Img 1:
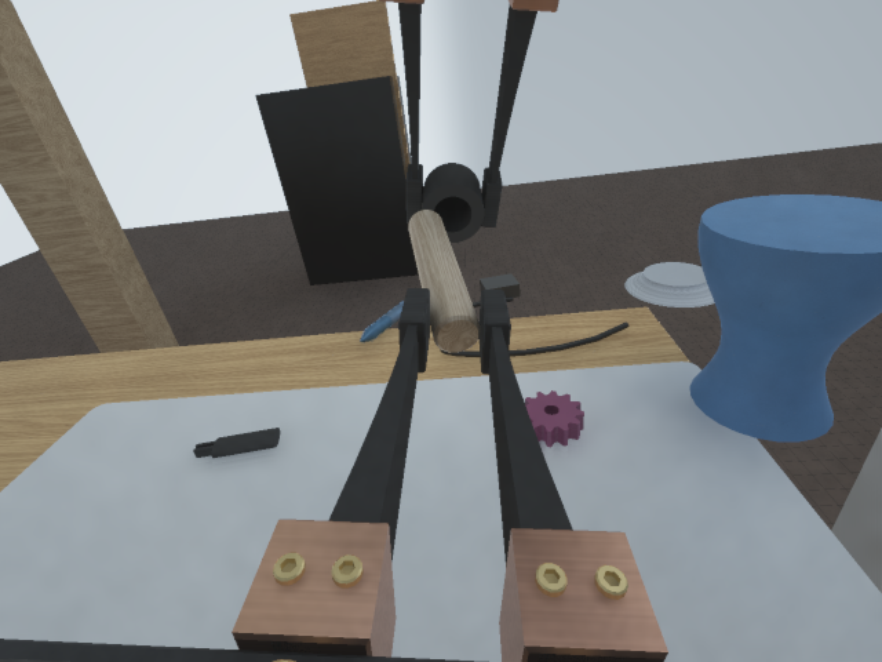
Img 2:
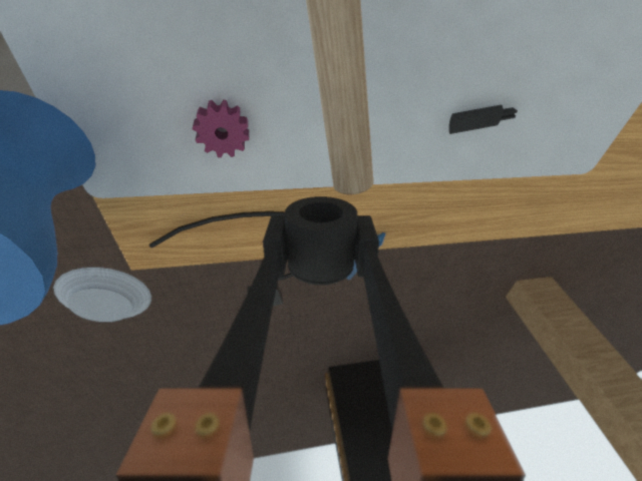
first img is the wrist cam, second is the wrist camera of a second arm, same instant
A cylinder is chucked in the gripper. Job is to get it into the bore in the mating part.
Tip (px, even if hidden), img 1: [425, 225]
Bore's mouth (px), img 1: [452, 214]
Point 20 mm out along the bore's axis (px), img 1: [453, 234]
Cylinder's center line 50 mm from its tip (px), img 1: [441, 281]
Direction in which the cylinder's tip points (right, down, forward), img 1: [-0.16, -0.63, 0.76]
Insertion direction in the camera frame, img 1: [0.00, -0.66, 0.76]
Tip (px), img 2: [353, 186]
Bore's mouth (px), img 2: [321, 211]
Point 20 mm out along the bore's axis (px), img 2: [321, 168]
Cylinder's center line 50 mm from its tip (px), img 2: [338, 50]
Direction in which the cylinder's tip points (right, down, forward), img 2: [0.16, 0.82, 0.55]
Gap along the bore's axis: 11.8 mm
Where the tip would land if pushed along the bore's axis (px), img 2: [352, 211]
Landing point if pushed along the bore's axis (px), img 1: [425, 213]
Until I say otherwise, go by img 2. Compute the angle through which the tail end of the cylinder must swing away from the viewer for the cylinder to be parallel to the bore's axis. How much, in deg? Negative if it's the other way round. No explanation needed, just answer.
2.0
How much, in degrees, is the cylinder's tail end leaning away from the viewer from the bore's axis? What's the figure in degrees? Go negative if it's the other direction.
-2.0
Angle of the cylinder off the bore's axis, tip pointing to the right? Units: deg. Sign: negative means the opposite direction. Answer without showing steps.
9.1
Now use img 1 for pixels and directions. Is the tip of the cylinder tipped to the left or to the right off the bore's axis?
Left
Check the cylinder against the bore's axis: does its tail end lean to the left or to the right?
Right
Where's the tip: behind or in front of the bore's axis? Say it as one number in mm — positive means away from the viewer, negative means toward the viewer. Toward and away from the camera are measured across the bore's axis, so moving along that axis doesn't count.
-0.4
